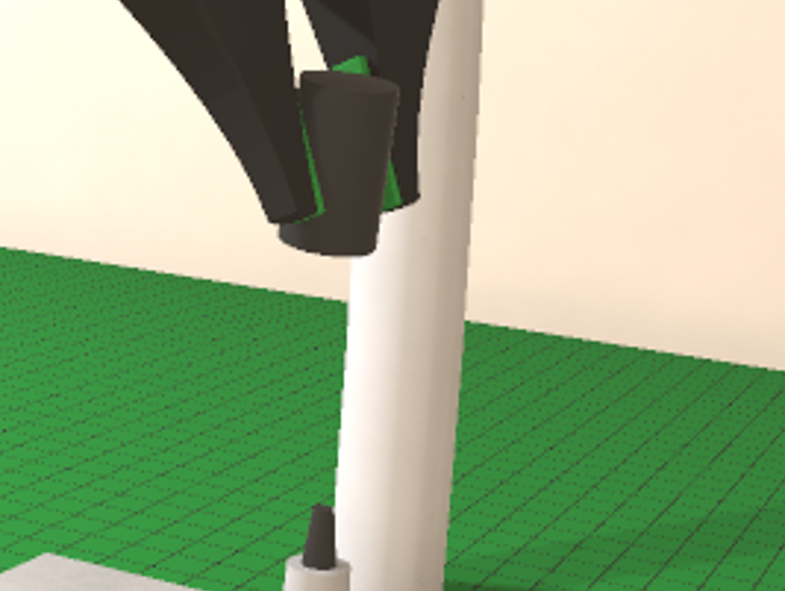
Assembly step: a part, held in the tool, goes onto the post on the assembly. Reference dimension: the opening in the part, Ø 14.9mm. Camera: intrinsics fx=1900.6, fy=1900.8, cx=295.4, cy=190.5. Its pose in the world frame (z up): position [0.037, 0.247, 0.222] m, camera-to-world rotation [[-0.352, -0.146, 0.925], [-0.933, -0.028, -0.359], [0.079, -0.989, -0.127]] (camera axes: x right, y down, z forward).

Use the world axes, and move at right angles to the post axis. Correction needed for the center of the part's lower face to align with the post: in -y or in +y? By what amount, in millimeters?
2 mm -y
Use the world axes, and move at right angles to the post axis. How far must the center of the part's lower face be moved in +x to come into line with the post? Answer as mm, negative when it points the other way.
-4
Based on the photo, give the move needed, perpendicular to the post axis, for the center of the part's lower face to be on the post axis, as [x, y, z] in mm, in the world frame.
[-3.6, -2.3, 0.0]
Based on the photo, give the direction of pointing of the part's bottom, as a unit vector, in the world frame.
[0.12, 0.01, -0.99]
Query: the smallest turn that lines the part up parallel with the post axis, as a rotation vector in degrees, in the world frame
[-1, 7, 0]
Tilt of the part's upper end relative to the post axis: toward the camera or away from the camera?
Toward
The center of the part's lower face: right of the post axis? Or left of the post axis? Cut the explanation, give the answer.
Left
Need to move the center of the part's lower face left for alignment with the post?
No
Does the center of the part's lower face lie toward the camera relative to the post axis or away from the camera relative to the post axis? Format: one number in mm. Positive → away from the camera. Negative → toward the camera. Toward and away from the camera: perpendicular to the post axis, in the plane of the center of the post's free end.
2
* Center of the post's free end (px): x=323, y=508
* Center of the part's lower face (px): x=326, y=243
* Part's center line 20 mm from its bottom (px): x=341, y=138
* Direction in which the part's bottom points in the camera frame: [-0.13, 0.96, 0.23]
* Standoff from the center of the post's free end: 49 mm
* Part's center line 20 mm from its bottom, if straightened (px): x=335, y=135
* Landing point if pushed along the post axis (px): x=305, y=502
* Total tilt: 7°
